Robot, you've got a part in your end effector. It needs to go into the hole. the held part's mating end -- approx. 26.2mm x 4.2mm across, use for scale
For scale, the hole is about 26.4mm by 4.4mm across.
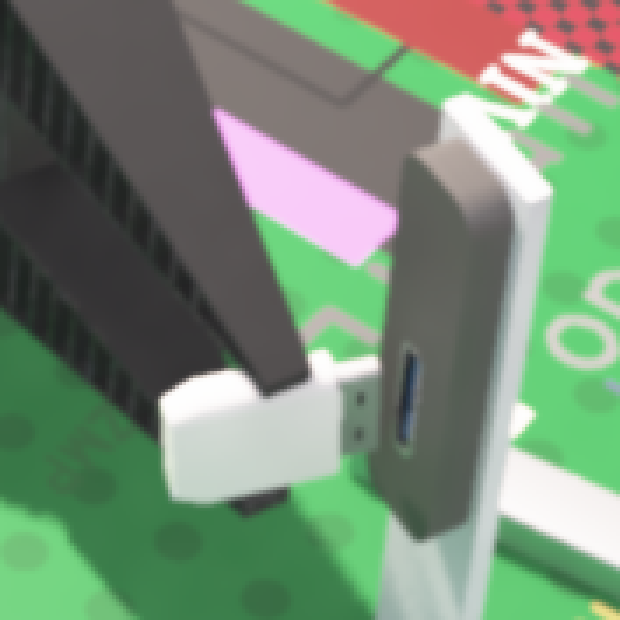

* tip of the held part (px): [377, 403]
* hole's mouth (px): [406, 400]
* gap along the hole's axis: 3.3 mm
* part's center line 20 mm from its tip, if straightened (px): [285, 440]
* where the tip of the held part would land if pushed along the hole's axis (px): [392, 397]

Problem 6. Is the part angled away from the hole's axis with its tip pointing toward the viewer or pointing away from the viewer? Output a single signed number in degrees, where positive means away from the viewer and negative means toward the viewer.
-13.4

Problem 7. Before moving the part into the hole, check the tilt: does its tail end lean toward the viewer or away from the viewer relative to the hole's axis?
away

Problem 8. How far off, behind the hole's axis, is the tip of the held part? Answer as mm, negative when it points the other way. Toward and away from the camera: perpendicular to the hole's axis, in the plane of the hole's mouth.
5.7

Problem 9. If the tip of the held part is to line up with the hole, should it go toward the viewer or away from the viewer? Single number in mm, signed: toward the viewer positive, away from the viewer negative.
5.7

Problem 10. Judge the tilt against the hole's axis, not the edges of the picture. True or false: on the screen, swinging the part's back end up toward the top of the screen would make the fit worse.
True

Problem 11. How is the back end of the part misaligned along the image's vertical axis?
Tilted up
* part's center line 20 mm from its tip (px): [273, 426]
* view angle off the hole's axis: 65.9°
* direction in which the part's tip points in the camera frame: [0.97, -0.19, 0.11]
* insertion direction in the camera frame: [0.89, -0.28, 0.37]

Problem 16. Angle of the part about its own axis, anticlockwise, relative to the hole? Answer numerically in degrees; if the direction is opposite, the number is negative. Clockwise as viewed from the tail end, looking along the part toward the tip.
-4.7
